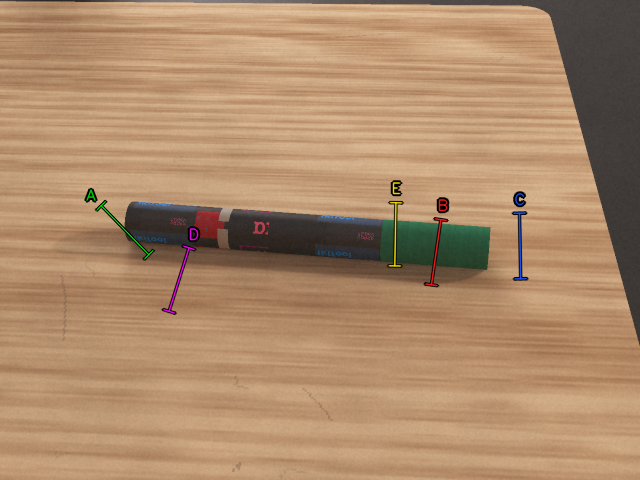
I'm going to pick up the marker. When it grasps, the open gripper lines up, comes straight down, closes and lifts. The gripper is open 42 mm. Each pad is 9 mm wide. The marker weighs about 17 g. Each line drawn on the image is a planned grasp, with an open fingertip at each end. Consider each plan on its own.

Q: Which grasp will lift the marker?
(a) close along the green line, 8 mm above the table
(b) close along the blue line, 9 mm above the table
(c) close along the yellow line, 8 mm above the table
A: (c)

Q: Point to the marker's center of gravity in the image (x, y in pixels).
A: [306, 234]
